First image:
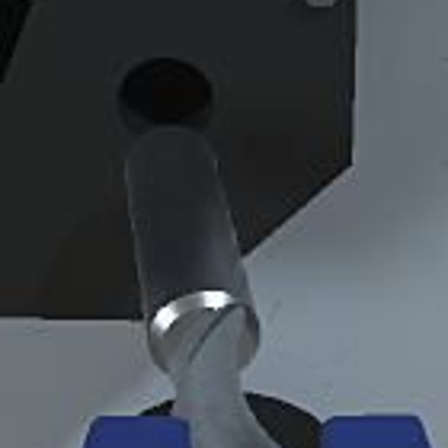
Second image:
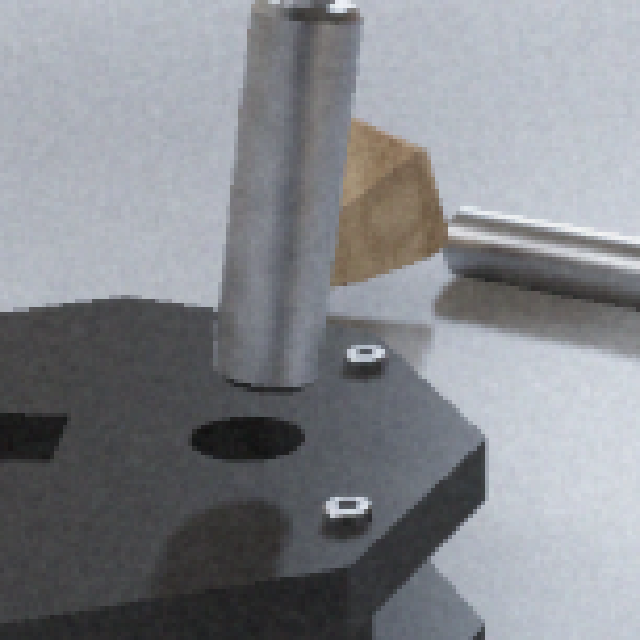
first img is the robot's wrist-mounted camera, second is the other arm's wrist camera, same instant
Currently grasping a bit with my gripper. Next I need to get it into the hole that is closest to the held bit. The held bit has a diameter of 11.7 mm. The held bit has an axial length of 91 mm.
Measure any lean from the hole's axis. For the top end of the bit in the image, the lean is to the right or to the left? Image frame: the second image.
right

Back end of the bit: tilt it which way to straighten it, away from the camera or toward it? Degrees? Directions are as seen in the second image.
Toward the camera, 2°

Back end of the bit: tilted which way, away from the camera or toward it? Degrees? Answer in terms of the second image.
Away from the camera, 2°

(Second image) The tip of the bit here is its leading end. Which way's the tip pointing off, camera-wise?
Toward the camera.

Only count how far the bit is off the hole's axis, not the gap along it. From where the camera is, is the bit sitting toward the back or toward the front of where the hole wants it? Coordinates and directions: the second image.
front

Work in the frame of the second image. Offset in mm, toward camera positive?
4.0 mm

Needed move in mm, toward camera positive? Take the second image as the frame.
-4.0 mm

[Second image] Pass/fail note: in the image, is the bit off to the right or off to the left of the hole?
Off to the right
